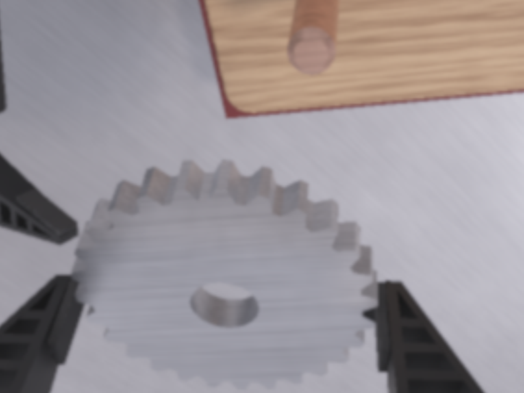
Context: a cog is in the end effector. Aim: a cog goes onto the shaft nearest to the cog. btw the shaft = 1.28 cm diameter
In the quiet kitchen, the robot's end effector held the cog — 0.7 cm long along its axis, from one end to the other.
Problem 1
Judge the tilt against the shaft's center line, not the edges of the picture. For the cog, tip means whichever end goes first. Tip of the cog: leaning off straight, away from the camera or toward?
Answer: Toward
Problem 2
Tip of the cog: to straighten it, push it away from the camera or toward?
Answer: Away
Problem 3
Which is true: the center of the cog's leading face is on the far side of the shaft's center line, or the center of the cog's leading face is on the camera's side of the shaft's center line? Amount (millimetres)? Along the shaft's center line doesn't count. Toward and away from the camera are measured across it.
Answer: Far side, 14.2 mm
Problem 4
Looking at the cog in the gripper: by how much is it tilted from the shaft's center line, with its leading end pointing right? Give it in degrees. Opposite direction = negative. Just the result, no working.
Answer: -1
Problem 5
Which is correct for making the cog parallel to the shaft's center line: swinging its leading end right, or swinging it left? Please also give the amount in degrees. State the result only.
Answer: Right, 1 degree
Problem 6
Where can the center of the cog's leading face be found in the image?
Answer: [229, 277]
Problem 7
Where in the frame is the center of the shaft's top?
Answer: [310, 55]
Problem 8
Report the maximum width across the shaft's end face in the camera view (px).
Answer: 34 px
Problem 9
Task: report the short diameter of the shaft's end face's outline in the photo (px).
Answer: 32 px
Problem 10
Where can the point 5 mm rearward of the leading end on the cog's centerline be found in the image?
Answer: [226, 296]
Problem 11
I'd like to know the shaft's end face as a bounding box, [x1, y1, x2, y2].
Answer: [293, 38, 327, 71]
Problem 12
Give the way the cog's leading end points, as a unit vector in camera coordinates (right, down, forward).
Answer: [0.07, -0.77, 0.63]
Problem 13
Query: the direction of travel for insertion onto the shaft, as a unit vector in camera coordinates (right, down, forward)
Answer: [0.08, -0.72, 0.68]
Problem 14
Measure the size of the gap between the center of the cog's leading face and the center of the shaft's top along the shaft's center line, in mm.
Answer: 71.6 mm
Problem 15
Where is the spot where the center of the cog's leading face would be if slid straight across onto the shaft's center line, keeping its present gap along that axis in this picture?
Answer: [288, 232]
